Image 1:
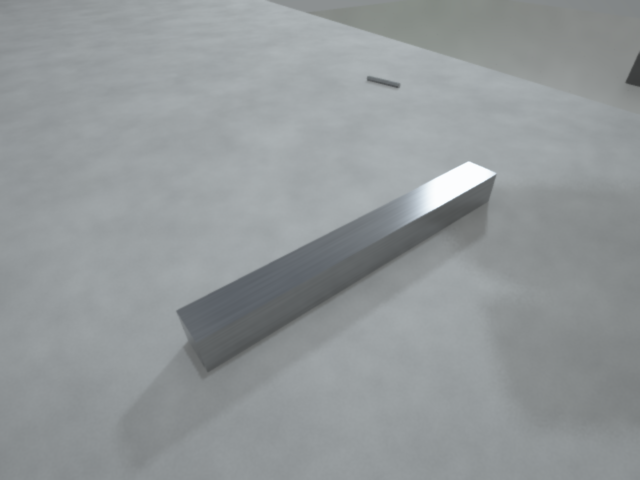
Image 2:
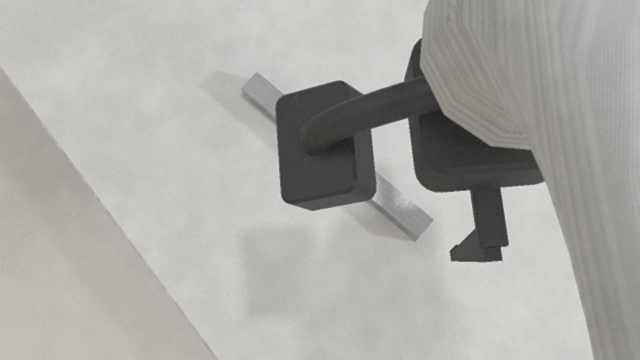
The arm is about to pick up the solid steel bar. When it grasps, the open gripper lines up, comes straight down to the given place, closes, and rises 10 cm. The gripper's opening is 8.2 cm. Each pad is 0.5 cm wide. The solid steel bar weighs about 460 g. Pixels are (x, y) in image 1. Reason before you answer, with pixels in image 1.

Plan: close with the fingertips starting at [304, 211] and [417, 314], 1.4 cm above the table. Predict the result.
Way in: clear.
The fingers overlap it by 0.5 cm from their tips.
Width at the pads: 1.8 cm
Once gripped, the pads press on it about 5° from head-on.
Weight: about 460 g
Center of mass: [367, 243], 1.4 cm horizontally from the middle of where it's gripped
The pads can hold that.
Answer: It's held firmly, and lifts cleanly.
